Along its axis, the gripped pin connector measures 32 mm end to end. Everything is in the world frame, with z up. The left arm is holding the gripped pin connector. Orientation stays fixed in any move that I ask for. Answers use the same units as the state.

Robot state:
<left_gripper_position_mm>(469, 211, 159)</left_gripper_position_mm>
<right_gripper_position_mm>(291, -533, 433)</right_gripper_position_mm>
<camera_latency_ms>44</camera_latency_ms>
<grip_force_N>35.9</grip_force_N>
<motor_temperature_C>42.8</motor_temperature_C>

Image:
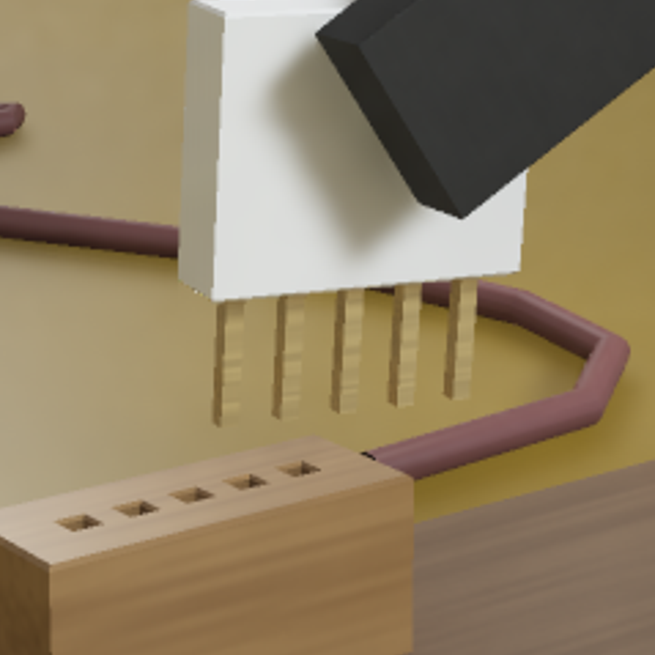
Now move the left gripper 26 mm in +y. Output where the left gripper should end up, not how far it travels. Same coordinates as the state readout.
(469, 237, 159)

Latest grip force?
35.9 N
